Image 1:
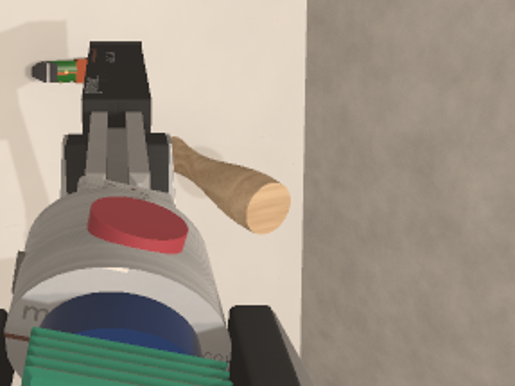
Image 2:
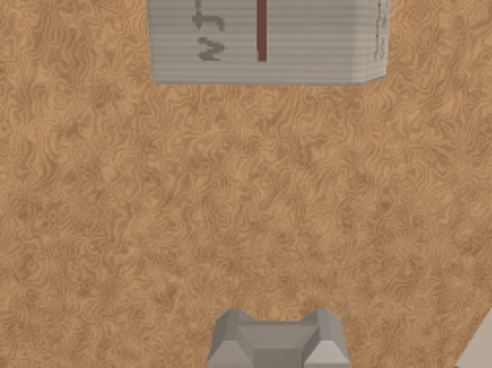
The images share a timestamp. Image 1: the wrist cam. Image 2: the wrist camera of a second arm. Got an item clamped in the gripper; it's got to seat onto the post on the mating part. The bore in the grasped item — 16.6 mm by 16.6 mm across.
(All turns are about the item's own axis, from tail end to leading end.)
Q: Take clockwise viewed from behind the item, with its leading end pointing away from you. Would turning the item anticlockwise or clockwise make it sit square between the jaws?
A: anticlockwise
